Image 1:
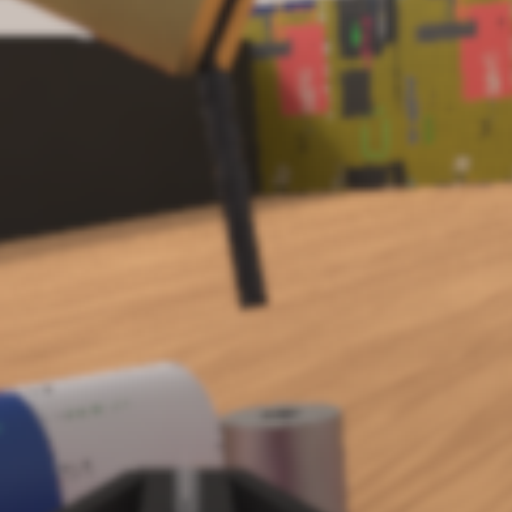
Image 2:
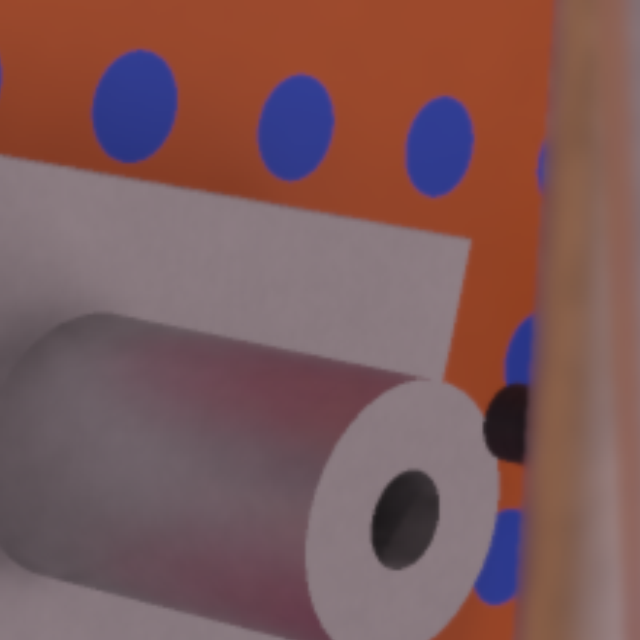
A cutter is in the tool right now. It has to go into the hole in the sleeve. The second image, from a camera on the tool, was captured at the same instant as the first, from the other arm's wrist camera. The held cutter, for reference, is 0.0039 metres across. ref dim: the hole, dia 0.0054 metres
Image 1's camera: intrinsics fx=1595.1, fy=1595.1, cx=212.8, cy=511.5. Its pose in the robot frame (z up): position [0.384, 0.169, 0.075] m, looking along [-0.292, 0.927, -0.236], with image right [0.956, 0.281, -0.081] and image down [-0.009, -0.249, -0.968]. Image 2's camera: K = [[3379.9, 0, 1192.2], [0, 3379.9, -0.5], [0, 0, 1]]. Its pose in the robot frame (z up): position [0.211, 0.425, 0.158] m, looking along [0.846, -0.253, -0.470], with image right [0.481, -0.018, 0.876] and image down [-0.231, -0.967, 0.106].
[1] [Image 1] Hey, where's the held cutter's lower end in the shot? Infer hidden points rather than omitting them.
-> (254, 308)
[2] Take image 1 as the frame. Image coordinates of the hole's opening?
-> (280, 414)
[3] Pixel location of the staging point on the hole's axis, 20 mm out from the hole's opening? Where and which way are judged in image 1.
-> (268, 248)
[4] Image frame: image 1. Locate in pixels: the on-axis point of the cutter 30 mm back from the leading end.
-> (211, 68)
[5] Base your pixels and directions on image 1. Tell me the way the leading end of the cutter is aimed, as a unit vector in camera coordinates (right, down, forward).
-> [0.18, 0.97, 0.13]
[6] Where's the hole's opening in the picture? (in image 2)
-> (405, 519)
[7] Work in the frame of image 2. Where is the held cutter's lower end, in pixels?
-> (507, 421)
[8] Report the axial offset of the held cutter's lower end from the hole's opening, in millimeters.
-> 11.9 mm
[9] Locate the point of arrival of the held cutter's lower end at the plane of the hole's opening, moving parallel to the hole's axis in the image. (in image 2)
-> (326, 382)
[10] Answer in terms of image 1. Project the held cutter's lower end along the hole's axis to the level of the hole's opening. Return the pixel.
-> (261, 401)
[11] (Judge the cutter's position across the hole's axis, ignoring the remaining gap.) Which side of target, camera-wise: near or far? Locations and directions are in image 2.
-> Near.
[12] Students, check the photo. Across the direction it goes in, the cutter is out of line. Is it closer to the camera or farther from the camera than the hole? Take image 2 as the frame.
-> Closer
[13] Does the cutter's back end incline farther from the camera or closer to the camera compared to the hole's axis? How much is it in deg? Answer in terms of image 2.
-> closer, 8°
